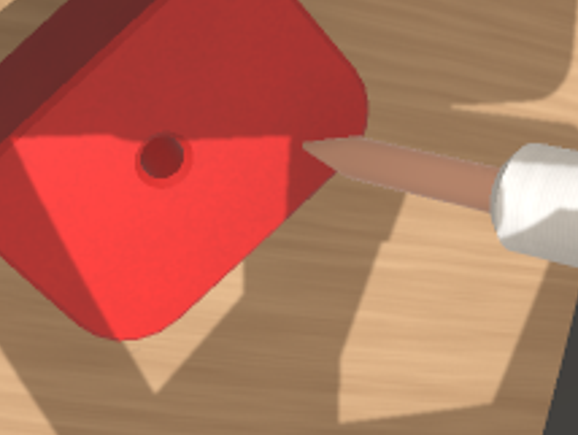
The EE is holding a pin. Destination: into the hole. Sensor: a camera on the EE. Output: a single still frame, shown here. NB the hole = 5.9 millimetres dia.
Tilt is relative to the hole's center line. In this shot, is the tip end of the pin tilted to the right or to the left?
It's tilted to the left.

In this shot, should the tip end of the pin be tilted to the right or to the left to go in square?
It should be tilted to the right.

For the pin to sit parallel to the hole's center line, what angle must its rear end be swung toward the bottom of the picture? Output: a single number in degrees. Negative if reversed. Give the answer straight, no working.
2.7

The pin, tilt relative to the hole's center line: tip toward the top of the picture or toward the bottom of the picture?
Down

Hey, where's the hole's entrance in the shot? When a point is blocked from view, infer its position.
(164, 160)

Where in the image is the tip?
(303, 145)

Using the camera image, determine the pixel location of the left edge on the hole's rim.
(142, 163)

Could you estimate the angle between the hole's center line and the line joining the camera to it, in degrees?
25.3°

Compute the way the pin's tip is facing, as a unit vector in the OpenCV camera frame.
[-0.77, -0.10, 0.63]

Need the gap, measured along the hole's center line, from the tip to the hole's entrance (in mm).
1.4 mm

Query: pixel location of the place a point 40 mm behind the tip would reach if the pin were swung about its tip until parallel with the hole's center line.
(440, 270)

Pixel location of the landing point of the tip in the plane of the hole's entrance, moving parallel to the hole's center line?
(300, 142)

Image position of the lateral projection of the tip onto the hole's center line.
(166, 163)
